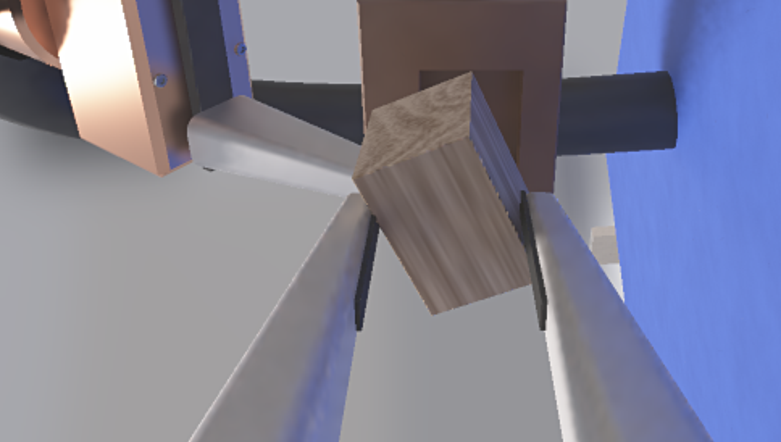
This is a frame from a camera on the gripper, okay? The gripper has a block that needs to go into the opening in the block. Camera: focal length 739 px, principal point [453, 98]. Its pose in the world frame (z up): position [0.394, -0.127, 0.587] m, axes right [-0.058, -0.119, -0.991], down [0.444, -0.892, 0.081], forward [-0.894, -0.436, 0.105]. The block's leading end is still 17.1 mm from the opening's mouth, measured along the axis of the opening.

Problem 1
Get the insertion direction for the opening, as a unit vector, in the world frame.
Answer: [-1.00, 0.00, 0.06]

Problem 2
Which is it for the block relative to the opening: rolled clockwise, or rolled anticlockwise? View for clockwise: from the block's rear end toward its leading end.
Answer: anticlockwise

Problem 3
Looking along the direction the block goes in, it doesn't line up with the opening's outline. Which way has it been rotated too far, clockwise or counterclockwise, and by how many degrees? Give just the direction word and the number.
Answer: counterclockwise 24

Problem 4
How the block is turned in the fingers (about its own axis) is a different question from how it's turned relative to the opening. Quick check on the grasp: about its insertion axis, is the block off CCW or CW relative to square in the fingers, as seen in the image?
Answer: CCW

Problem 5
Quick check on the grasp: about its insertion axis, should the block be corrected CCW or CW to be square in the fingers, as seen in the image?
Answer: CW

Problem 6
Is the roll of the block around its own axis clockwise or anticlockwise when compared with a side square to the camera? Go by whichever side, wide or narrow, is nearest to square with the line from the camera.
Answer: anticlockwise

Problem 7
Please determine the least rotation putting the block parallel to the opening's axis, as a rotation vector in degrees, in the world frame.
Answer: [0, 2, 0]

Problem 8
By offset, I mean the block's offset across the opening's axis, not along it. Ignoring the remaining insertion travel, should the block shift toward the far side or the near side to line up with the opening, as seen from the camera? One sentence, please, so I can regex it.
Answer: It should shift toward the far side.

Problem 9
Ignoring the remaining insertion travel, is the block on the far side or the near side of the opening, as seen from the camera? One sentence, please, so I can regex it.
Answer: It is on the near side.

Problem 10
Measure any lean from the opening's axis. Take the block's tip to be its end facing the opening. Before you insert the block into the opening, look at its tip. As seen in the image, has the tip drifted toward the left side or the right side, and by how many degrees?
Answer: The right side, 2 degrees

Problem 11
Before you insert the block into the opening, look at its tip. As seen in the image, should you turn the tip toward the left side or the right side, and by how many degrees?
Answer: The left side, 2 degrees

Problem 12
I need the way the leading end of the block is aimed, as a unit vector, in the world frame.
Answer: [-1.00, -0.01, 0.02]
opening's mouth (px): [470, 137]
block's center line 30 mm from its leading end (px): [449, 230]
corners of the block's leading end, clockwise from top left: [372, 109], [471, 70], [532, 200], [439, 232]
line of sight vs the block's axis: 30°
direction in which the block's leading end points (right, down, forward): [0.04, -0.44, 0.90]
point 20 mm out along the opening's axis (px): [472, 178]
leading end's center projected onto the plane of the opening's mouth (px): [454, 123]
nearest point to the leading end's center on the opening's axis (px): [471, 171]
